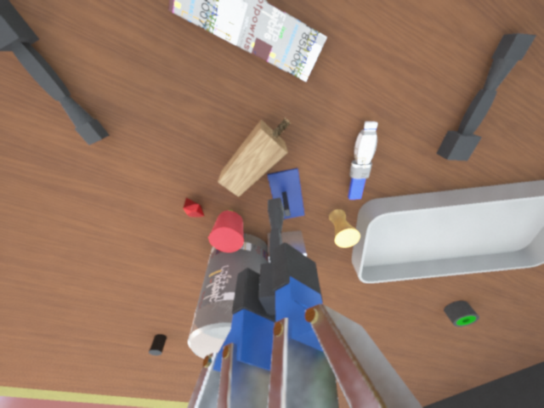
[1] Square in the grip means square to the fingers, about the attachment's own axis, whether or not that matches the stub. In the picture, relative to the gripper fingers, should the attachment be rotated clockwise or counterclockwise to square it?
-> It should be rotated counterclockwise.
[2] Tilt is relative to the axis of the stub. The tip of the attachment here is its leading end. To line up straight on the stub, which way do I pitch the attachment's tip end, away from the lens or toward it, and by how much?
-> Away from the lens, 3°
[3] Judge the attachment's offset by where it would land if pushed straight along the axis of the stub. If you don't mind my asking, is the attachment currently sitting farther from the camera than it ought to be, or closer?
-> closer
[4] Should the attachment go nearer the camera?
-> No
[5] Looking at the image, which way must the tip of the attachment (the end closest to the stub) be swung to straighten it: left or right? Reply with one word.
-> left
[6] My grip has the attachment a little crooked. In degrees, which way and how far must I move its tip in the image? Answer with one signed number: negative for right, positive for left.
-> 3°
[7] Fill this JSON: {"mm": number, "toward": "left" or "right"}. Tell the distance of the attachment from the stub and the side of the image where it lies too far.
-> {"mm": 8.2, "toward": "left"}
